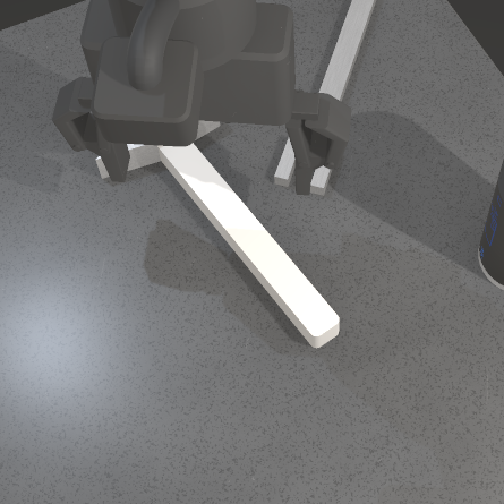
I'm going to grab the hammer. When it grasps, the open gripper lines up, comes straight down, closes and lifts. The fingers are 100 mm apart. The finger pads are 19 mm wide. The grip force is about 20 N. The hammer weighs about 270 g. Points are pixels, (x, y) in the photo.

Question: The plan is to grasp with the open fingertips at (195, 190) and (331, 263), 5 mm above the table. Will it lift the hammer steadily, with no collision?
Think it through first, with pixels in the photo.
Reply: Way in: a finger hits the hammer at (201, 170).
Answer: No.
